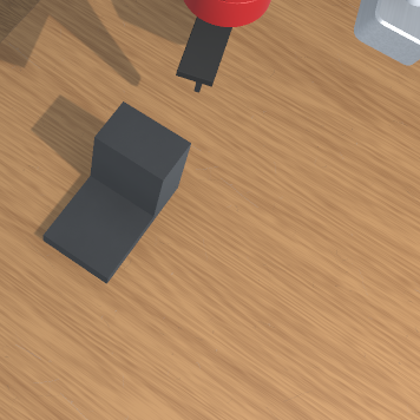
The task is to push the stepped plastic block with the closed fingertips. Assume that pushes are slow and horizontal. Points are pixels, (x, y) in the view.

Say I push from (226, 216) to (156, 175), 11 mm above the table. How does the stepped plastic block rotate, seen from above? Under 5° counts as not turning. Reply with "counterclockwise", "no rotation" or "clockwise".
counterclockwise

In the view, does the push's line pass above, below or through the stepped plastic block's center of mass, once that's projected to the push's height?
Above it

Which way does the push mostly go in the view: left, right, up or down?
left
